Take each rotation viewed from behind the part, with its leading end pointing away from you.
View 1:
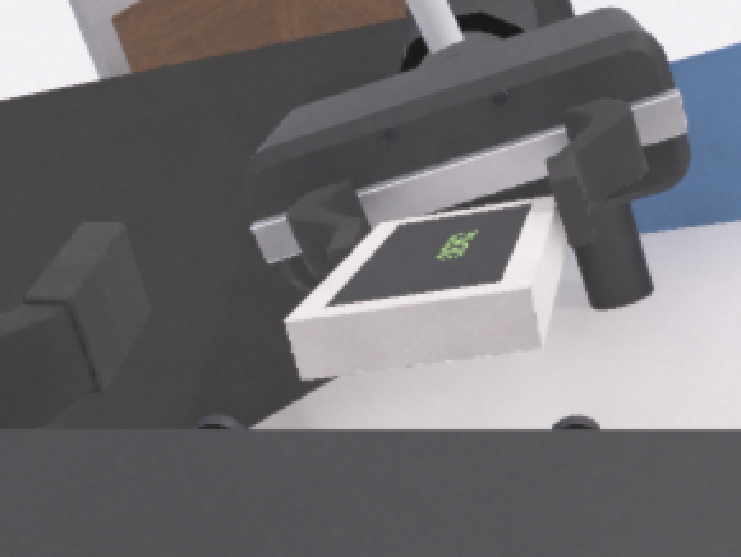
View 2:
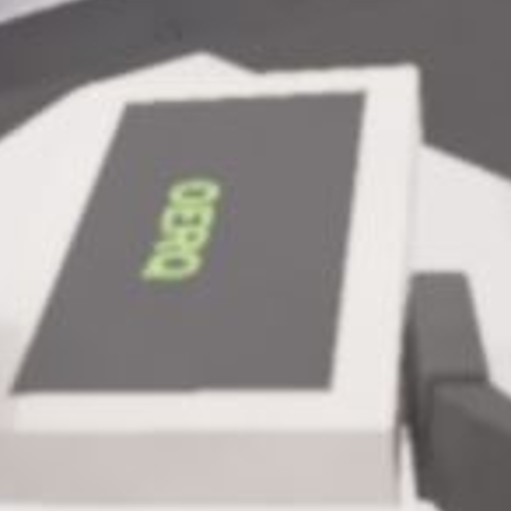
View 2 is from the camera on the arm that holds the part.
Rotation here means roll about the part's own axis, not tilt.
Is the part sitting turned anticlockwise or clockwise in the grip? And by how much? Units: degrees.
7 deg anticlockwise

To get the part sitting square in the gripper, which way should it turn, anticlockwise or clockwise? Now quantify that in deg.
7 deg clockwise

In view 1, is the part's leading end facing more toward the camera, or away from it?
Toward

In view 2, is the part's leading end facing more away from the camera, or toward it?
Away
